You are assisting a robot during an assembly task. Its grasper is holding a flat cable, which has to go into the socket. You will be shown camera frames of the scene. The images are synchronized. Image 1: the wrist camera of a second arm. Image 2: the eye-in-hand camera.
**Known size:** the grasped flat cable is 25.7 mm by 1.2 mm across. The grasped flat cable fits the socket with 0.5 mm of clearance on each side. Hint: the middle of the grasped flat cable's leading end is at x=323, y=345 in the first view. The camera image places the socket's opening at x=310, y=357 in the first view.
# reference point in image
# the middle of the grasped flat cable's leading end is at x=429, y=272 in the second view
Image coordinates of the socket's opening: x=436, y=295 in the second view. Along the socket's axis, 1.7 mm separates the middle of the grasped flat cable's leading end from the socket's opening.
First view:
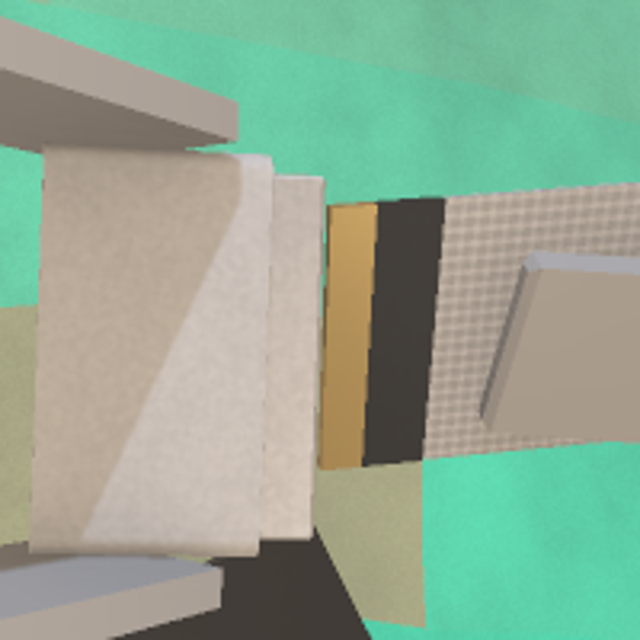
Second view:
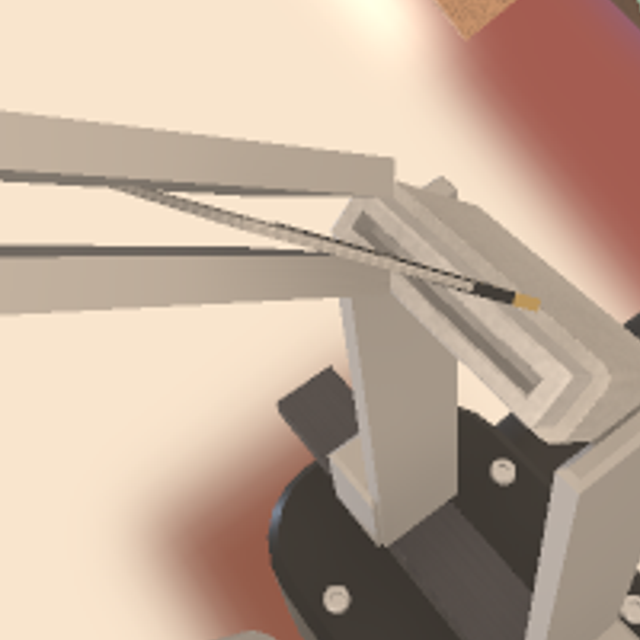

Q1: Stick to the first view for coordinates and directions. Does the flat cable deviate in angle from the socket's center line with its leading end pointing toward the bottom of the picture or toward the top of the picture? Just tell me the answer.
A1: down

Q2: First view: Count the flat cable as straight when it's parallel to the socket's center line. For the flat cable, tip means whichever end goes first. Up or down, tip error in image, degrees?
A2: Down 7°

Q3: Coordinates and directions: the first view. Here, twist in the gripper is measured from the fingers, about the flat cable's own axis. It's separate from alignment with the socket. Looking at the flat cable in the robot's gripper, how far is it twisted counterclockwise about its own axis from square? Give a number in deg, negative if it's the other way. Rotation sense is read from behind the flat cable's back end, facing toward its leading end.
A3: -10

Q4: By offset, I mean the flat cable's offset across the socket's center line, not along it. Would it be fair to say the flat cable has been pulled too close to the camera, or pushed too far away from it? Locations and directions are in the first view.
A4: pushed

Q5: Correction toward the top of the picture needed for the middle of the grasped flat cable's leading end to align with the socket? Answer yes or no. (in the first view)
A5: no

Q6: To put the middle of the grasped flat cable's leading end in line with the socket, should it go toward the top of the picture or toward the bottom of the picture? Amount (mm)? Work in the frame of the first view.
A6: down, 1 mm

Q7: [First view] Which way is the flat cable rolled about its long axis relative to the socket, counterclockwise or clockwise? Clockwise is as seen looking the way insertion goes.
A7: counterclockwise
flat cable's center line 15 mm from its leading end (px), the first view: x=484, y=331
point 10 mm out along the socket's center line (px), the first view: x=420, y=361
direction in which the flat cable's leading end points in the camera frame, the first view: [-0.99, 0.09, -0.08]
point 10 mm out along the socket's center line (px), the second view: x=378, y=286
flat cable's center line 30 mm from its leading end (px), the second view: x=190, y=206
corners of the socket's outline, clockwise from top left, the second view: x=360, y=210, x=539, y=378, x=525, y=395, x=349, y=226
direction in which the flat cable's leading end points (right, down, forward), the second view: [0.71, 0.20, 0.67]
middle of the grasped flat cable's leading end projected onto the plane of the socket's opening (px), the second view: x=438, y=274
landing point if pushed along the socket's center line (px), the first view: x=305, y=344

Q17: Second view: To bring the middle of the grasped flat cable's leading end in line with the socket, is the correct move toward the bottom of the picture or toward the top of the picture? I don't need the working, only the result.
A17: down

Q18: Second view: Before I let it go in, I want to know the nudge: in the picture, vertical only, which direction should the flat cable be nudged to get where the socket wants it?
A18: Down

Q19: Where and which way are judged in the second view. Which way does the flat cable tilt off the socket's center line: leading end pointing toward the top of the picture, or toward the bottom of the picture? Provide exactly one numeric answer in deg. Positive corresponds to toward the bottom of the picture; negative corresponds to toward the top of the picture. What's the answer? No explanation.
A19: 3

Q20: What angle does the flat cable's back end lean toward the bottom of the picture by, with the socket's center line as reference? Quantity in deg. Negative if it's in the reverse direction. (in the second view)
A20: -3
